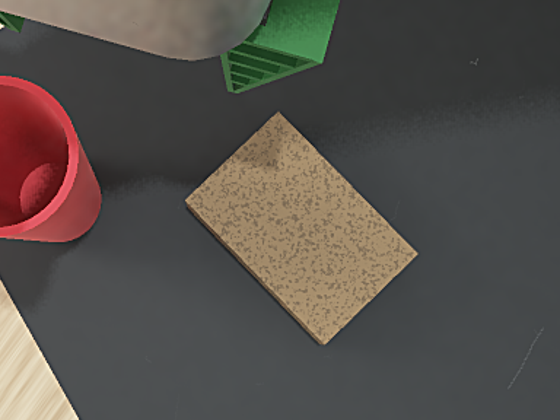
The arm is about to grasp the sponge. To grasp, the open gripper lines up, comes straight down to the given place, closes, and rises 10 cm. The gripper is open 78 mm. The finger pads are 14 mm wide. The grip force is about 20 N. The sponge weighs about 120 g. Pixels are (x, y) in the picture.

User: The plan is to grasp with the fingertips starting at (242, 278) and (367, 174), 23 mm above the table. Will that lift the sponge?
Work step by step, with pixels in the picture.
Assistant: Way in: clear.
The fingers overlap it by 4 mm from their tips.
Width at the pads: 62 mm
Once gripped, the pads press on it head-on.
Weight: about 120 g
Center of mass: (299, 230), 1 mm horizontally from the middle of where it's gripped
The pads can hold that.
Answer: Yes
